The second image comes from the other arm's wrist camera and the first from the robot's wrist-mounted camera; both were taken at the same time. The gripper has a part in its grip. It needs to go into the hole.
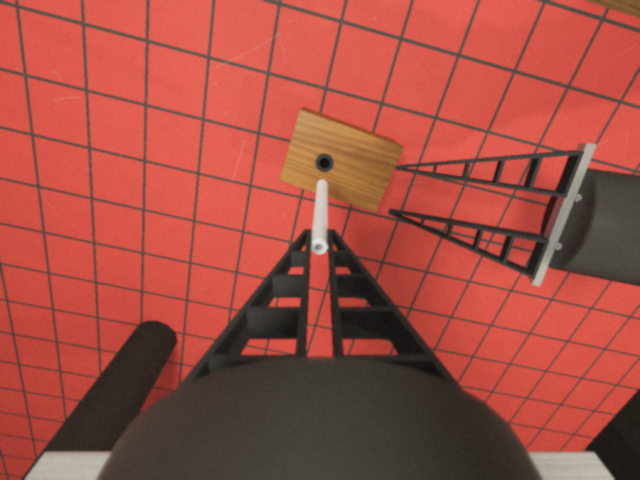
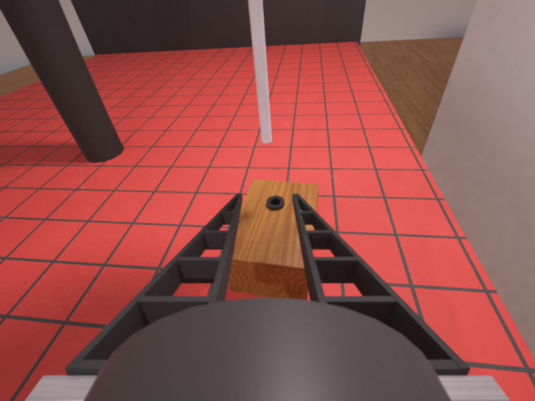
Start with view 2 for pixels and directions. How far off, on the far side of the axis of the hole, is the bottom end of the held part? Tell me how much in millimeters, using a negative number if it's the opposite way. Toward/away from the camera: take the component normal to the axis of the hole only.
2
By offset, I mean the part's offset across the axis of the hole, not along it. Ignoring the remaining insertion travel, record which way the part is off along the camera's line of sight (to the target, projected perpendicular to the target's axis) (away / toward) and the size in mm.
Away, 2 mm
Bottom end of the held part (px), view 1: [322, 184]
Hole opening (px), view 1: [324, 163]
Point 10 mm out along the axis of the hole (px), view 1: [324, 165]
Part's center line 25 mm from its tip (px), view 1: [321, 194]
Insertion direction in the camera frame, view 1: [0.01, -0.42, 0.91]
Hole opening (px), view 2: [275, 201]
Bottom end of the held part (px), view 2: [266, 140]
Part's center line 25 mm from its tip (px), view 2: [264, 107]
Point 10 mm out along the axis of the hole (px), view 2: [274, 192]
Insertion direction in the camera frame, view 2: [0.07, 0.75, 0.66]
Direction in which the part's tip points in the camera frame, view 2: [0.07, 0.76, 0.65]
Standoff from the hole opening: 59 mm
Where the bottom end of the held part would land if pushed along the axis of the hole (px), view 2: [271, 200]
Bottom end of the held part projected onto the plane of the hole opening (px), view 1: [322, 166]
